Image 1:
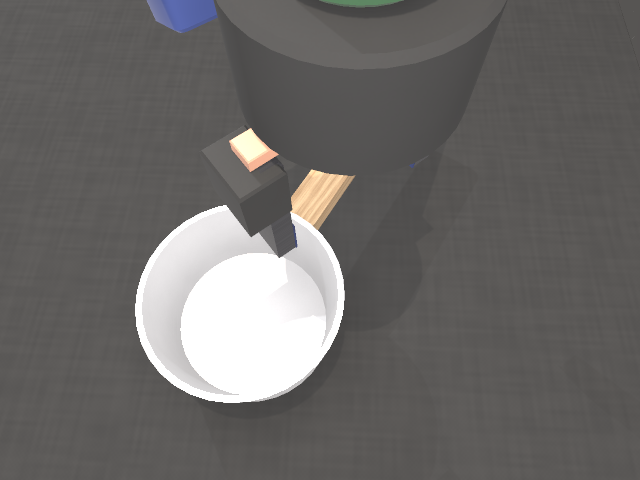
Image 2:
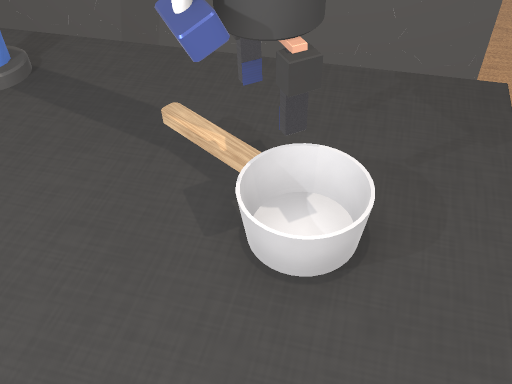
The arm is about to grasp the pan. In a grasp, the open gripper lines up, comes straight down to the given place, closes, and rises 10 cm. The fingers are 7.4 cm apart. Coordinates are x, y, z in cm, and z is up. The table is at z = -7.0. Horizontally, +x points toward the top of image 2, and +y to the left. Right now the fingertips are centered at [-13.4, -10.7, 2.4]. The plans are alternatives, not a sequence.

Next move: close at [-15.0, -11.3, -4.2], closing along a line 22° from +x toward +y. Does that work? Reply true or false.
true

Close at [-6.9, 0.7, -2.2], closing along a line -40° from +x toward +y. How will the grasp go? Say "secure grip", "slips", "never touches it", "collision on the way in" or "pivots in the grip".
slips

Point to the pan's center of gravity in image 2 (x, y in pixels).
[294, 208]

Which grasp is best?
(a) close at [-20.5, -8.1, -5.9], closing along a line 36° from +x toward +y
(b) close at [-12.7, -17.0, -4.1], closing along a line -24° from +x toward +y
(b)

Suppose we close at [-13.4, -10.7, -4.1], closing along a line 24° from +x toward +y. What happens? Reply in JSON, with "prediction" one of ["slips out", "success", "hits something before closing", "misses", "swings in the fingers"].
{"prediction": "success"}
